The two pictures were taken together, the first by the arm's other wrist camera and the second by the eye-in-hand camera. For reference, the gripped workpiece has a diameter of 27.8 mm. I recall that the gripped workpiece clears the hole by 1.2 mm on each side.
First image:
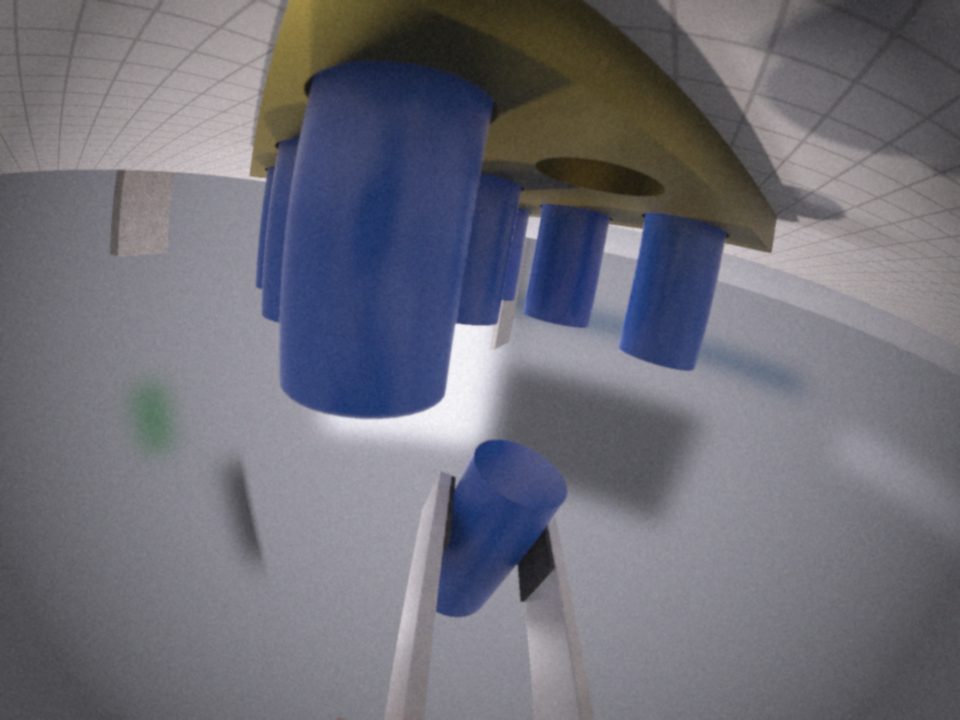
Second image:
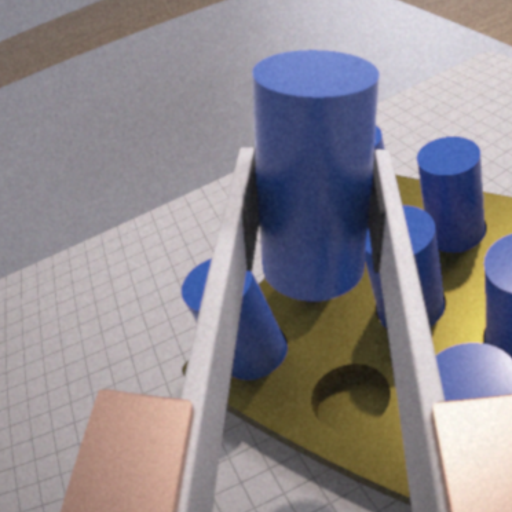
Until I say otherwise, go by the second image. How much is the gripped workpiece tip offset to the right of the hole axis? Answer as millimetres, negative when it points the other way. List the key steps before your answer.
Tip at (313, 264), hole at (350, 396)
Gap along the axis ≈ 75.7 mm
Pushed straight in, it lands at (360, 395)
Its miss has a component of 10.1 px to the right
Scale that way ≈ 2.69 px/mm
Offset = 10.1 / 2.69 = 3.8 mm
Answer: 3.8
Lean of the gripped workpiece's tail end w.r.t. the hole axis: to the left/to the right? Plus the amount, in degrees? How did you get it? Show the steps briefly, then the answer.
Tip at (313, 264)
50 mm back along its center line: (315, 96)
If it were straight, that would be at (261, 107)
The difference has a component of 55.2 px to the right
At about 4.51 px/mm, that's 55.2 / 4.51 = 12.2 mm
Its tail end leans asin(12.2 / 50) = 14° that way, so its tip points to the left
Answer: Right, 14 deg
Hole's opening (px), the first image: (600, 178)
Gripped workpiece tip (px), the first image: (522, 471)
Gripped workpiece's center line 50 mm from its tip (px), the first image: (456, 574)
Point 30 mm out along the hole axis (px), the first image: (576, 304)
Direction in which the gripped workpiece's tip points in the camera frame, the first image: [0.39, -0.86, -0.32]
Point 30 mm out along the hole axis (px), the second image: (333, 355)
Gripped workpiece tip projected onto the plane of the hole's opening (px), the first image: (583, 174)
